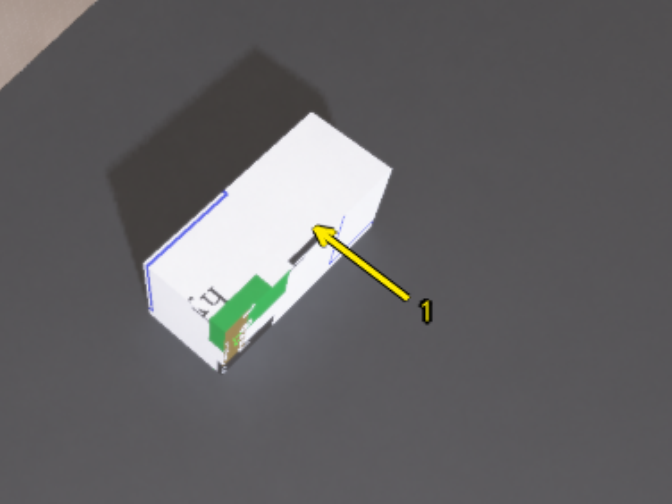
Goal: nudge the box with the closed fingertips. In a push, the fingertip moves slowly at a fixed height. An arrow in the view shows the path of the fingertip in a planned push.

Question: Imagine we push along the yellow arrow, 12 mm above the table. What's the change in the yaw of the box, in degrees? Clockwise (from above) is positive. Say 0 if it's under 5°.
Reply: -36
